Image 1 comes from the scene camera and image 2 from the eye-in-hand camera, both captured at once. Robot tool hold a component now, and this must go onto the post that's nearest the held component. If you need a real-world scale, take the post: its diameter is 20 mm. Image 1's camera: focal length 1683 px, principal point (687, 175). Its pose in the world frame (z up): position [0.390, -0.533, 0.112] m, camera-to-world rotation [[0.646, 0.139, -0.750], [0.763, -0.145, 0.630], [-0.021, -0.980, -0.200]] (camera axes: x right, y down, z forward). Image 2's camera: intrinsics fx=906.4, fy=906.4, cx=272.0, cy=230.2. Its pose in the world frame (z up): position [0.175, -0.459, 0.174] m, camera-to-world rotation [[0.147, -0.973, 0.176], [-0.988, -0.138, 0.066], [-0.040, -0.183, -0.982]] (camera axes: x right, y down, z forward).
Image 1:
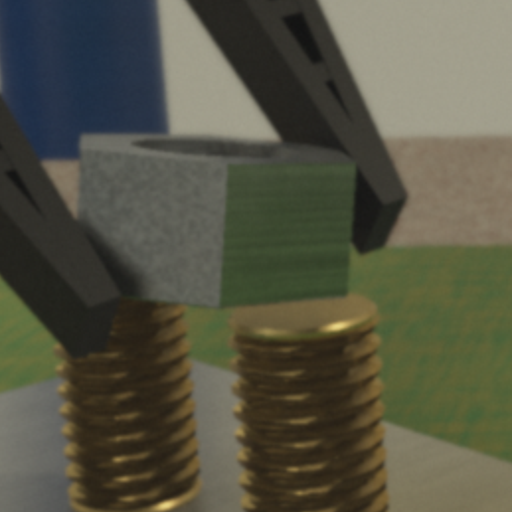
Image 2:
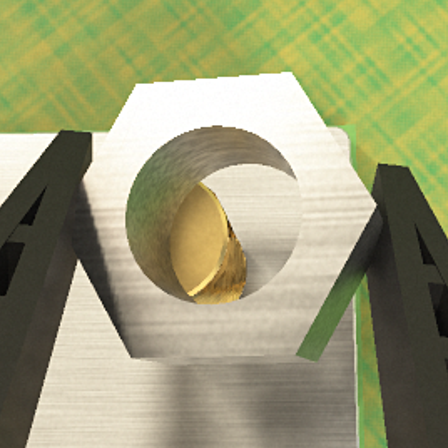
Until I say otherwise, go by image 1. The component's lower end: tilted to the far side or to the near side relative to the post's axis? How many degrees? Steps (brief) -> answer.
Lower end at (208, 282)
10 mm back along its center line: (213, 203)
If it were straight, that would be at (202, 204)
The difference has a component of 1.2 px to the far side
At about 1.63 px/mm, that's 1.2 / 1.63 = 0.7 mm
Its back end leans asin(0.7 / 10) = 4° that way, so its lower end points to the near side
=> Near side, 4 degrees

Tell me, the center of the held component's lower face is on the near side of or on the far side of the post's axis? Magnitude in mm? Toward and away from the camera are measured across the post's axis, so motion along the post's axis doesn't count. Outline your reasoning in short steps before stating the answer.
Image 1: lower end at (208, 282), post at (302, 309)
Image 2: lower end at (245, 240), post at (158, 235)
Let g be the gap along the axis, d the offset away from image 1's camera, and s the offset to the right in image 1
s ≈ -11.4 mm
In image 1 it looks 4.5 mm out along the axis: 0.96 g + 0.27 d + 0.01 s = 4.5
In image 2 it looks 7.9 mm across the axis (right is positive): -0.97 d - 0.24 s = 7.9
Solving: g = 6.3 mm, d = -5.3 mm
=> Near side, 5.3 mm

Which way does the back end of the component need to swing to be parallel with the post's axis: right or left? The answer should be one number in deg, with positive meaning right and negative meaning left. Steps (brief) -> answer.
Lower end at (208, 282)
10 mm back along its center line: (213, 203)
If it were straight, that would be at (202, 204)
The difference has a component of 10.8 px right
At about 8.3 px/mm, that's 10.8 / 8.3 = 1.3 mm
Its back end leans asin(1.3 / 10) = 7° that way, so its lower end points left
=> -7

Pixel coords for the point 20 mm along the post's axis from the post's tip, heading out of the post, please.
(292, 160)

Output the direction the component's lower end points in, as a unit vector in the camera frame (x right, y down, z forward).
[-0.08, 0.99, 0.09]

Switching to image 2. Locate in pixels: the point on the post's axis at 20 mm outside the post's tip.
(130, 204)

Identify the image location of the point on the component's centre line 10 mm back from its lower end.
(227, 225)

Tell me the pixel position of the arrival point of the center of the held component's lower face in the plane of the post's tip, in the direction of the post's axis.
(248, 247)

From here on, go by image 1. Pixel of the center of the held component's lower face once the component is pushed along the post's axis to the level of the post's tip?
(212, 329)
